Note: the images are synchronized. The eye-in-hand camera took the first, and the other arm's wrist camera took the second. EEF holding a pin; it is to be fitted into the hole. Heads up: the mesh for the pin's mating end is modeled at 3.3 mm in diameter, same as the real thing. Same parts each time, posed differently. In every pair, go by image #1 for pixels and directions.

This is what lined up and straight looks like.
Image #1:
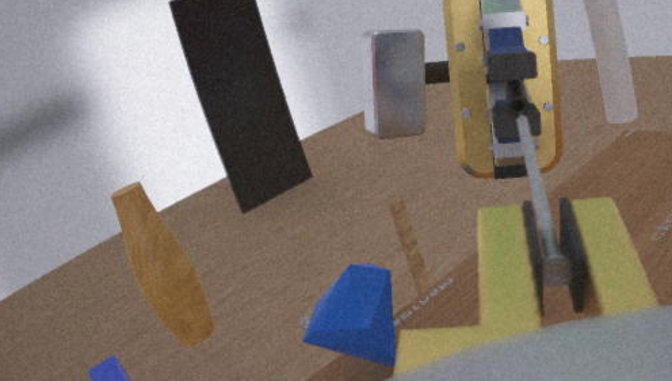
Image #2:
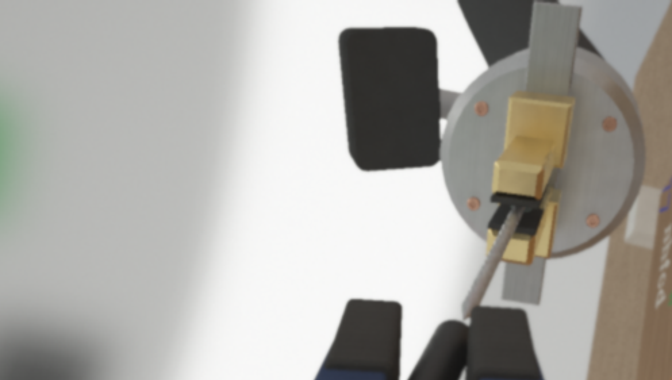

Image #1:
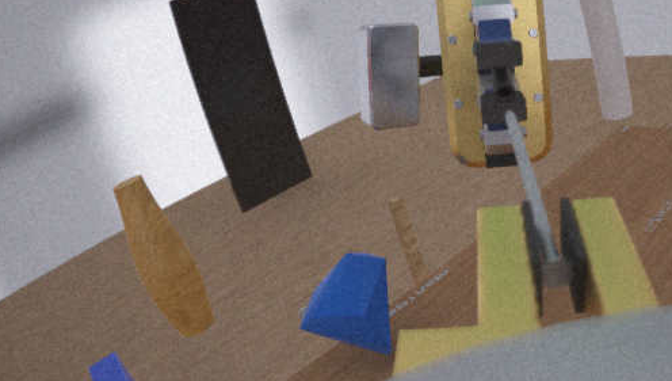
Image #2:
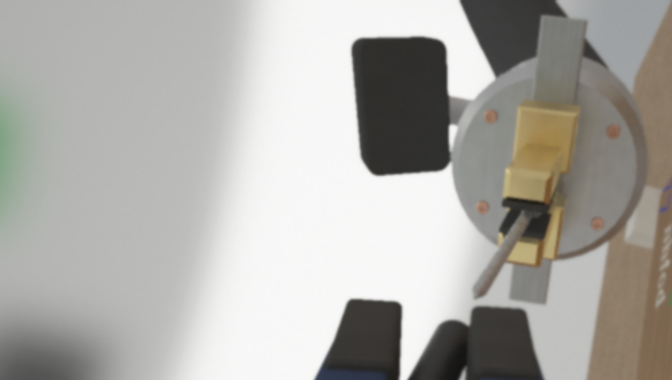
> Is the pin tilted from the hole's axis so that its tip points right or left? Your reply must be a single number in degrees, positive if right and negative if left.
-2.6

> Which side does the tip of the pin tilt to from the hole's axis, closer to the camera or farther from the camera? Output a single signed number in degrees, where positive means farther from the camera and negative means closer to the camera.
-1.9
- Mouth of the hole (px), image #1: (504, 93)

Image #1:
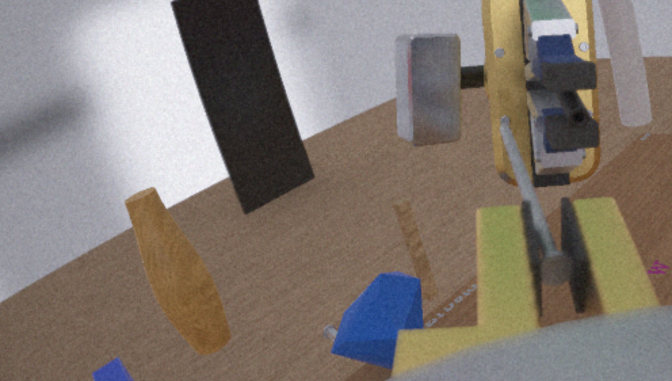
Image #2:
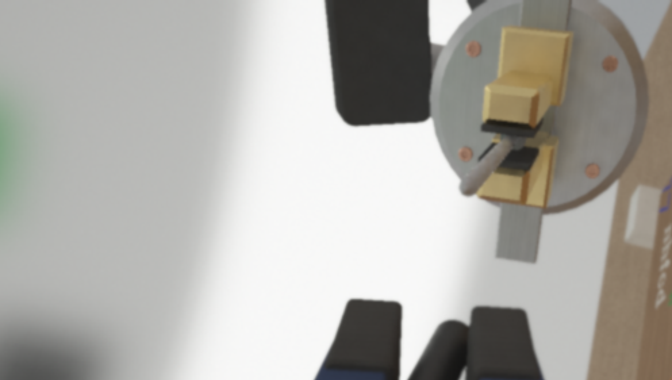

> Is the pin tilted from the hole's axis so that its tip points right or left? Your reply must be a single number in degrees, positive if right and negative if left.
-4.7

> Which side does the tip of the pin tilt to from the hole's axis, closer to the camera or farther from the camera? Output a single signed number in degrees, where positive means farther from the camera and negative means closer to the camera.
1.0
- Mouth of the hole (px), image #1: (579, 118)
